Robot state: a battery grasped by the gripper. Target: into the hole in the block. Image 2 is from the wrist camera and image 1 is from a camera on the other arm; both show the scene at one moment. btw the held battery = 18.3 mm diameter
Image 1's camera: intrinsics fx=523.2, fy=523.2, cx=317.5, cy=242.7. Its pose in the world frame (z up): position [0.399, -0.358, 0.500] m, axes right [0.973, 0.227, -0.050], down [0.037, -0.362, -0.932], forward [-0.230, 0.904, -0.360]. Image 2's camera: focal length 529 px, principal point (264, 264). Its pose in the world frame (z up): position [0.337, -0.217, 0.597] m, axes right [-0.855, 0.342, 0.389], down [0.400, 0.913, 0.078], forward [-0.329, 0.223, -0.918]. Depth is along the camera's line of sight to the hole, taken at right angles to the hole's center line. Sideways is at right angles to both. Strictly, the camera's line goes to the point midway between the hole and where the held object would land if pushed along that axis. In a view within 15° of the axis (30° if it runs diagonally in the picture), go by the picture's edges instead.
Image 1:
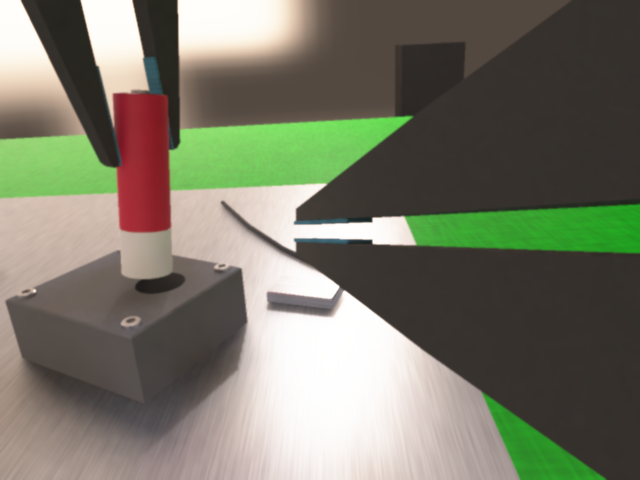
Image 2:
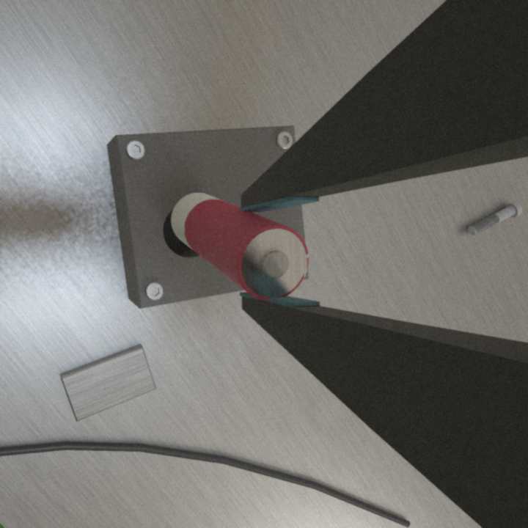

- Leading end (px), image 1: (147, 272)
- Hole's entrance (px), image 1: (160, 282)
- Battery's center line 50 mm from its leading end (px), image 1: (142, 137)
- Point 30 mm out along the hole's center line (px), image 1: (147, 208)
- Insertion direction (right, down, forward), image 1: [0.05, 0.93, 0.36]
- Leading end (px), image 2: (197, 219)
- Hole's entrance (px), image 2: (189, 230)
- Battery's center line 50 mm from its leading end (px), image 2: (250, 250)
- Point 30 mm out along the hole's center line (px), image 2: (216, 232)
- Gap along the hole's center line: 5.7 mm
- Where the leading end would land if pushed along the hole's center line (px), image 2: (192, 219)
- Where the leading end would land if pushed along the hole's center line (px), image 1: (150, 286)
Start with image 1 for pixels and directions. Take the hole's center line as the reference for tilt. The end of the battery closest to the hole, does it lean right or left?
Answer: It leans left.
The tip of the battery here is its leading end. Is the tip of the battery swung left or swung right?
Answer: It's swung left.
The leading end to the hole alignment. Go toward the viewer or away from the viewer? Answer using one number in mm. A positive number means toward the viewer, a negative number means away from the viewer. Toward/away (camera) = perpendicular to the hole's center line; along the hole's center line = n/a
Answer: -1.4
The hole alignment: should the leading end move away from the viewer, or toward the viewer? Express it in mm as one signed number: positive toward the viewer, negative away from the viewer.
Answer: -1.4
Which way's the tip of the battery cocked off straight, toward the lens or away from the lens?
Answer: Toward
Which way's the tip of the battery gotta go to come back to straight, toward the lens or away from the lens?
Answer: Away
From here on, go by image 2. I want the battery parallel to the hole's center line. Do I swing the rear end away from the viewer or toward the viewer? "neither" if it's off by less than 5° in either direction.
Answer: neither
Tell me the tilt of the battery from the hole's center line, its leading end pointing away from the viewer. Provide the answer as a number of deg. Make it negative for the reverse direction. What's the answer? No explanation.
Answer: -1
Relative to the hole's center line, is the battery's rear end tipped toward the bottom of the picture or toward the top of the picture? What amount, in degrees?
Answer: Down, 9°
